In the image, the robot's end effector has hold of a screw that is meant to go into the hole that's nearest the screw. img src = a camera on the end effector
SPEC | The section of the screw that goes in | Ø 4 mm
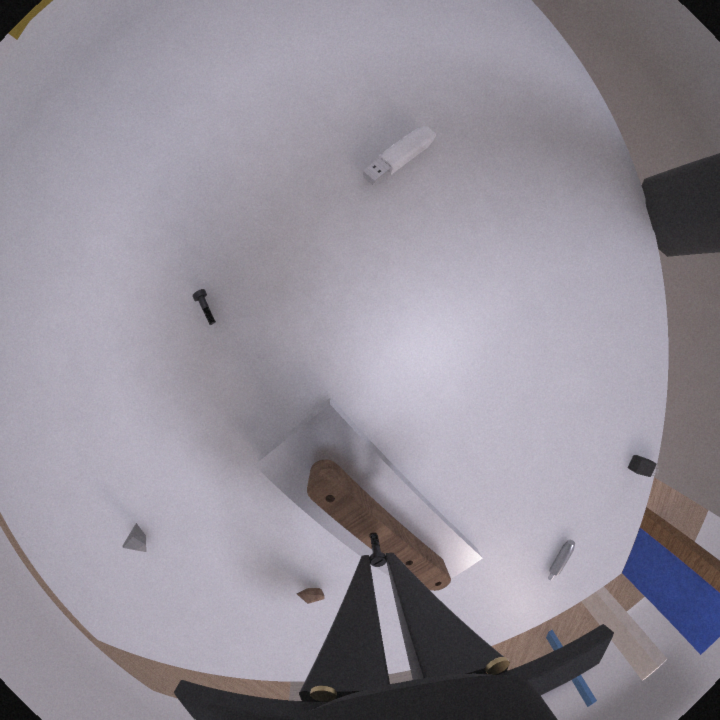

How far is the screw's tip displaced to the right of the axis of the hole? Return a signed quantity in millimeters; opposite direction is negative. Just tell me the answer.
0
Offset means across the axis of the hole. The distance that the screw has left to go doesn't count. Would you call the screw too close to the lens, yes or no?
Yes
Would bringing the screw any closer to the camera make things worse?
Yes
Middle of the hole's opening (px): (373, 535)
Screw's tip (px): (374, 536)
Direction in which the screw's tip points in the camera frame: [-0.06, -0.15, 0.99]
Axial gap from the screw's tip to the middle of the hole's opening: 4 mm
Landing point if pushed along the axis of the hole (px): (373, 531)
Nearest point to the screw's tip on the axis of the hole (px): (373, 540)
